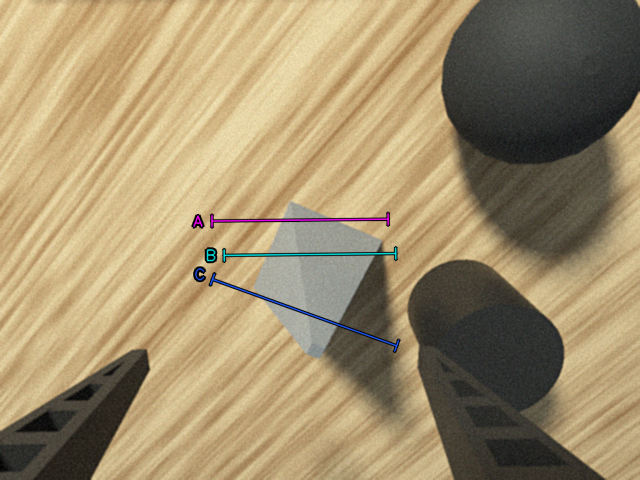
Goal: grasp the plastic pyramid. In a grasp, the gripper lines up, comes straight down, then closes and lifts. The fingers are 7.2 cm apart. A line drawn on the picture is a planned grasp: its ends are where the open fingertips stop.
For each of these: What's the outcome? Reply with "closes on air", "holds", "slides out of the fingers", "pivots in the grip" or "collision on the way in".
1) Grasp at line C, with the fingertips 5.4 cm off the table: holds
